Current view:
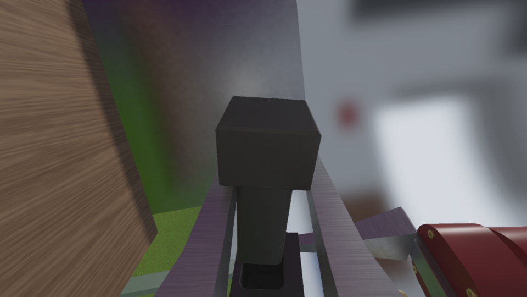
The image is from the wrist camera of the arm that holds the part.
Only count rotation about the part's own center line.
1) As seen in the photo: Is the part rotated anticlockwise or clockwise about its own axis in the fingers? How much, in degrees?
Clockwise, 1.3 deg
